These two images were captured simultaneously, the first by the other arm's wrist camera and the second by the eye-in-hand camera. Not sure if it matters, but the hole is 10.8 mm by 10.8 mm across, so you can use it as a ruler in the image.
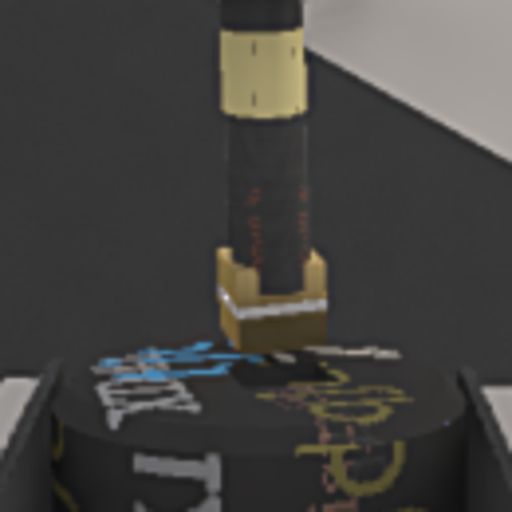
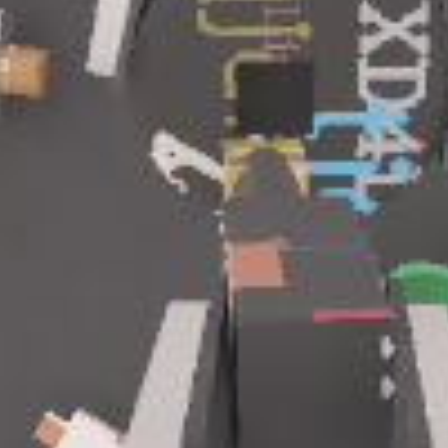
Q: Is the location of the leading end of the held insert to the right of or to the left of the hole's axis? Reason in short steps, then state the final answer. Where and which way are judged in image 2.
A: Tip at (261, 175), hole at (274, 97)
Gap along the axis ≈ 1.7 mm
Pushed straight in, it lands at (261, 170)
Its miss has a component of 15.3 px to the left
Scale that way ≈ 7.28 px/mm
Offset = 15.3 / 7.28 = 2.1 mm
So: Left

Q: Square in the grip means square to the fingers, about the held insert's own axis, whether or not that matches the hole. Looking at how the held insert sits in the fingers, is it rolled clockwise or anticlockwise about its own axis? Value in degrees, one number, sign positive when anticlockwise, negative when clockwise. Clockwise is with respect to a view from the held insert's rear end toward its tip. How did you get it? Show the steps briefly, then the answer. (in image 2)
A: Across its tip, its midline runs from (225, 177) to (297, 174)
Square in the fingers, that would run from (225, 176) to (297, 174)
So it's rolled about 0°
So: 0

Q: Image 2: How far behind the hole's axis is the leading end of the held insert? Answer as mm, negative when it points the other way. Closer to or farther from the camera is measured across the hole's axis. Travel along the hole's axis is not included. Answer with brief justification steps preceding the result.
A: Image 2: tip at (261, 175), hole at (274, 97)
Image 1: tip at (272, 338), hole at (280, 373)
Let g be the gap along the axis, d the offset away from image 2's camera, and s the offset to the right in image 2
s ≈ -2.1 mm
In image 2 it looks 10.7 mm out along the axis: 0.4 g + 0.92 d + 0.01 s = 10.7
In image 1 it looks 4.1 mm out along the axis: 0.98 g + 0.21 d - 0.06 s = 4.1
Solving: g = 1.7 mm, d = 10.9 mm
So: 10.9

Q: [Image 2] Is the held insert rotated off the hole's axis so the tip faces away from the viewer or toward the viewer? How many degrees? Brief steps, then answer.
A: Tip at (261, 175)
50 mm back along its center line: (293, 333)
If it were straight, that would be at (264, 383)
The difference has a component of 46.4 px toward the viewer
At about 8.04 px/mm, that's 46.4 / 8.04 = 5.8 mm
Its rear end leans asin(5.8 / 50) = 7° that way, so its tip points away from the viewer
So: Away, 7 degrees
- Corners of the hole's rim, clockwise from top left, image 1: (222, 366), (314, 360), (341, 381), (243, 387)
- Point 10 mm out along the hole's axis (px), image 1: (280, 284)
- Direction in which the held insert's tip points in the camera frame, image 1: [0.04, 0.98, 0.19]
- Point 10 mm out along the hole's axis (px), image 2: (275, 128)
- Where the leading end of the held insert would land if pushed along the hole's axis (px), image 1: (273, 353)
